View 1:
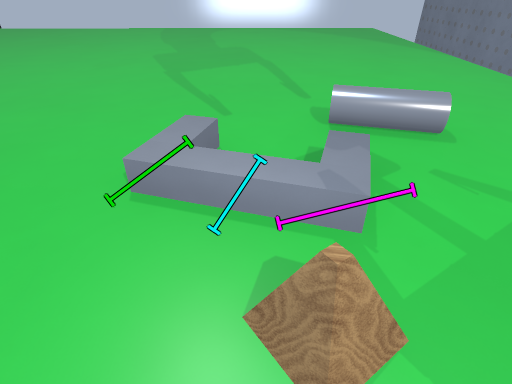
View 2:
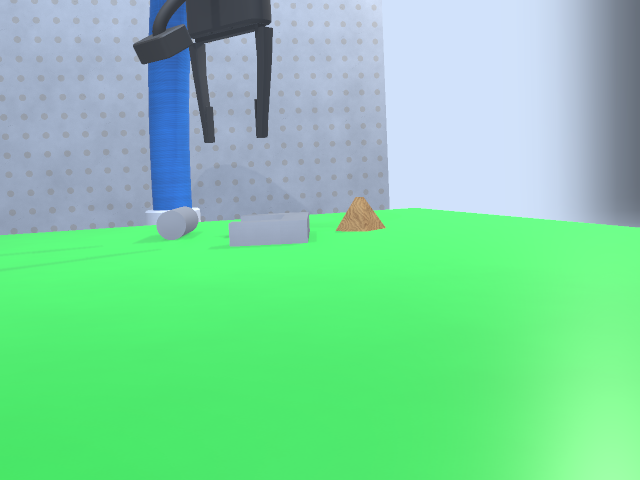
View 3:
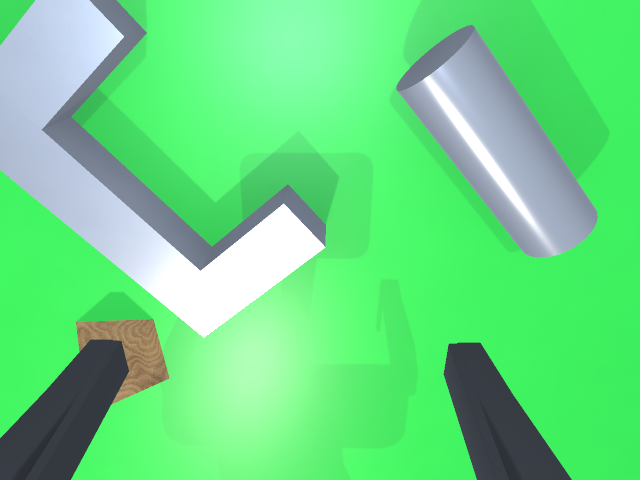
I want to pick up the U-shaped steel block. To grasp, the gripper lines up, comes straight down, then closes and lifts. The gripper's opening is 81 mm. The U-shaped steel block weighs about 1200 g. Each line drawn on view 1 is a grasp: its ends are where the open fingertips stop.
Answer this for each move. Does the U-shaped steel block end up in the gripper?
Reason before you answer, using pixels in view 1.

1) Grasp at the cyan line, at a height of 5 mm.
Open fingertips: (213, 229) and (260, 159)
Way in: clear.
The fingers overlap it by 18 mm from their tips.
Width at the pads: 27 mm
Once gripped, the pads press on it head-on.
Weight: about 1200 g
Center of mass: (251, 168), 17 mm horizontally from the middle of where it's gripped
The pads can hold that.
Answer: Yes.
